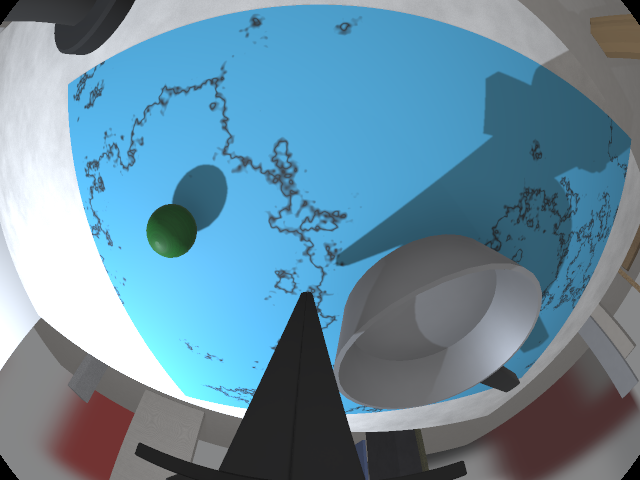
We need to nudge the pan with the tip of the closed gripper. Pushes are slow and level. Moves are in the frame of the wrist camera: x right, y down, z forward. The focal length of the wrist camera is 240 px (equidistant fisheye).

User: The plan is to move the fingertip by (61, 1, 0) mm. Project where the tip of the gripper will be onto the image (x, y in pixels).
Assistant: (403, 294)

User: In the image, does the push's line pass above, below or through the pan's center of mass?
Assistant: Above it

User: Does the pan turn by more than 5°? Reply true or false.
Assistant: true

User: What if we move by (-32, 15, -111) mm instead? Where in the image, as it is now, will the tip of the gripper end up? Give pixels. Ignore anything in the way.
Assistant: (154, 446)

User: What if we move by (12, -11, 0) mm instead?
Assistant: (327, 278)
